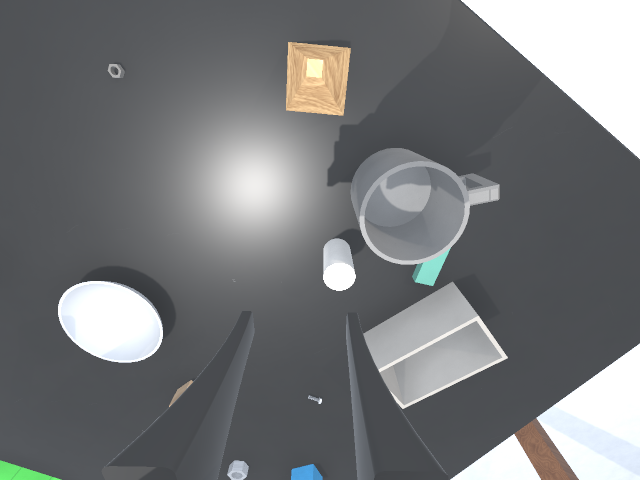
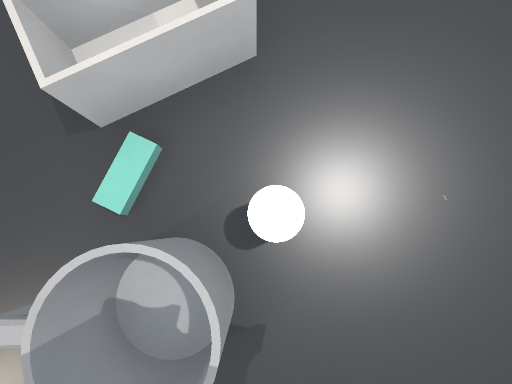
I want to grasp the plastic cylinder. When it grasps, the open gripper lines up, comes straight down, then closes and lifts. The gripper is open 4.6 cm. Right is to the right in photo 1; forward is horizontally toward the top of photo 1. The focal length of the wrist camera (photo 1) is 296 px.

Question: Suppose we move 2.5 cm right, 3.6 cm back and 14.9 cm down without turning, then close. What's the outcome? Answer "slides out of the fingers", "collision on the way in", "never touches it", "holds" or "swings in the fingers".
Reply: holds
